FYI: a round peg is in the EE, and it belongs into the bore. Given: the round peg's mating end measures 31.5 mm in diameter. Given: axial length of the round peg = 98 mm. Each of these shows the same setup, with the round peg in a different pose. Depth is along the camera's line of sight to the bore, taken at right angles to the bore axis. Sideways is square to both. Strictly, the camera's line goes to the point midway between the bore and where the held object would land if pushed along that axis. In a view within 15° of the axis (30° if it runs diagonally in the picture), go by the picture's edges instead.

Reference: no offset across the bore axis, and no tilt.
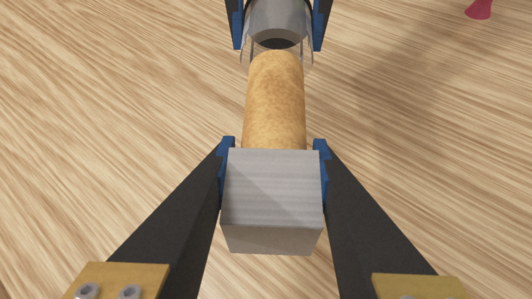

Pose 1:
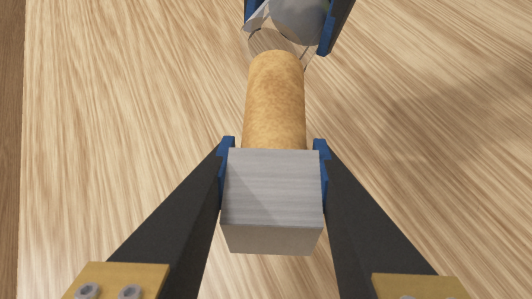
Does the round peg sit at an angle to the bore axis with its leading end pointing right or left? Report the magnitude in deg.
left, 22°

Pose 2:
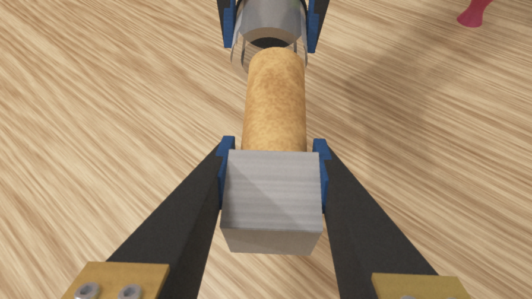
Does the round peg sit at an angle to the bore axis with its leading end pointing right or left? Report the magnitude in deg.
0°

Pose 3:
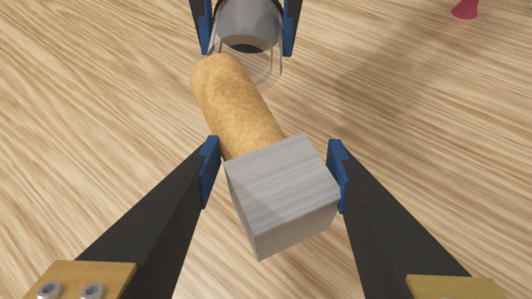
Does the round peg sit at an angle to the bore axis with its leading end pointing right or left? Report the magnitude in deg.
left, 26°

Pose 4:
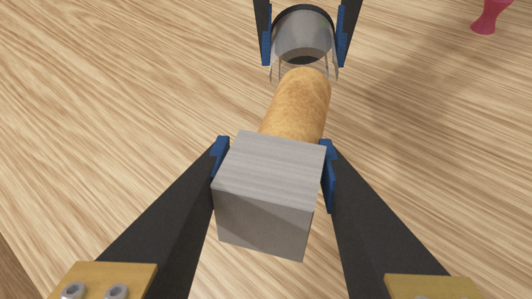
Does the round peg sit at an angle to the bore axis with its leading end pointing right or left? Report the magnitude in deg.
right, 11°

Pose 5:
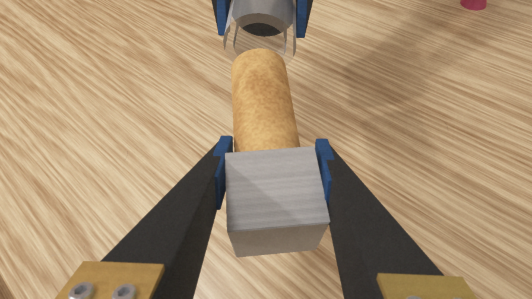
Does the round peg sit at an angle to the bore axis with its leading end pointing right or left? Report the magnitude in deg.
left, 8°

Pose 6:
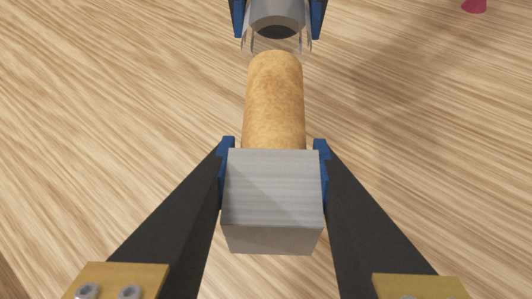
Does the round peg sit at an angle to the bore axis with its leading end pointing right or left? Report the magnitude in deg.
0°

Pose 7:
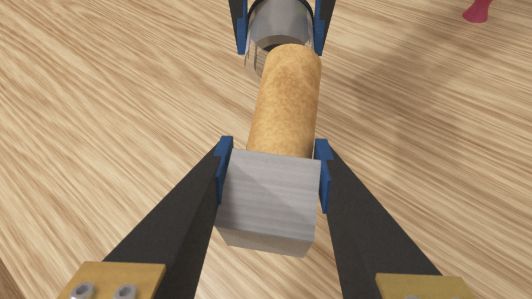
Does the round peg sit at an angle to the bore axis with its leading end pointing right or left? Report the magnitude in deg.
right, 7°
